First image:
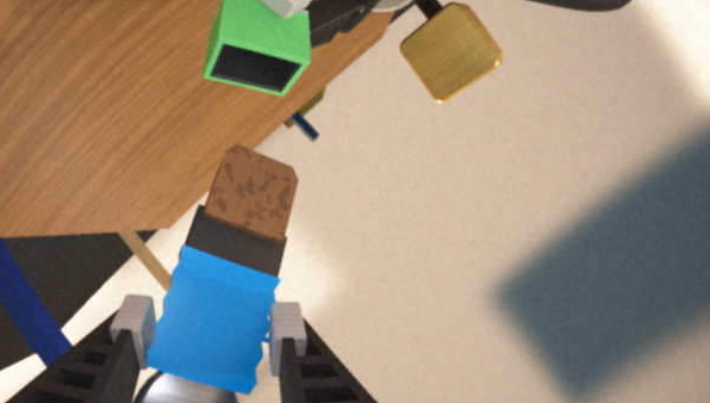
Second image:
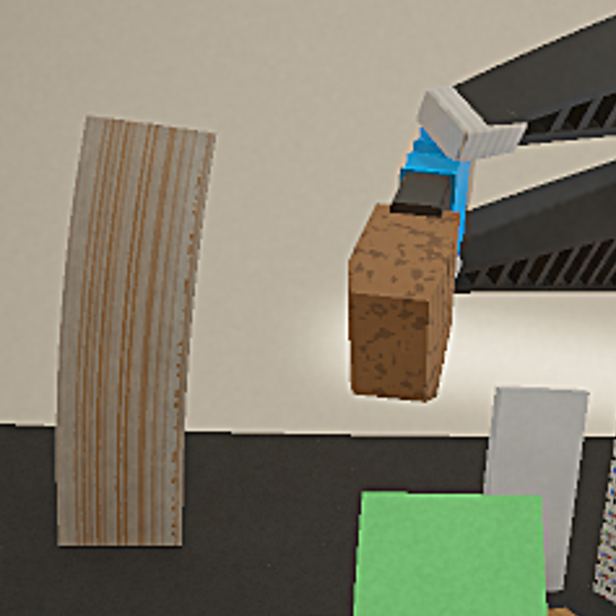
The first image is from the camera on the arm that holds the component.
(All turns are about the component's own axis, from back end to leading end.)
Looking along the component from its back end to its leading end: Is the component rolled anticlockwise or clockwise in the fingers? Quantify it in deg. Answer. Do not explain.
Clockwise, 16°
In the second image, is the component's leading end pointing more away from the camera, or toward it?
Toward
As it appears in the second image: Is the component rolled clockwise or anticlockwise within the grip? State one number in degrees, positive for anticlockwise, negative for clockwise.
16
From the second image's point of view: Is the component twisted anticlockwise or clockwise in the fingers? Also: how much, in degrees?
Anticlockwise, 16°
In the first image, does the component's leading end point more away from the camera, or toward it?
Away
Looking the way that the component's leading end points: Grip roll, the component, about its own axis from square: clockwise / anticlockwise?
Clockwise
